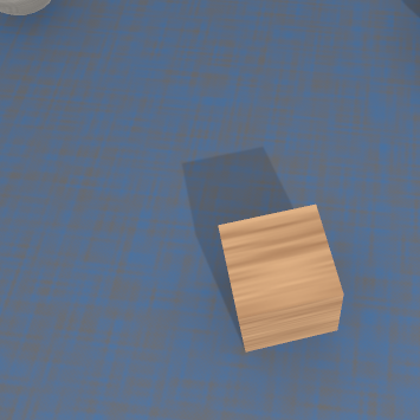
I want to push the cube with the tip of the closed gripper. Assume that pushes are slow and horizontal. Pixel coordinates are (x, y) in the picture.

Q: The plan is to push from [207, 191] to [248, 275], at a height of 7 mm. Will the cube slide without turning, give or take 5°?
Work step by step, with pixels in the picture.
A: In the picture, it goes mostly down.
The center of mass is at [280, 279]. Projected to the push's height, it's at [280, 291].
The push's line passes left of the center of mass.
Pushing down, left of the center of mass, turns it counterclockwise.
Answer: No.
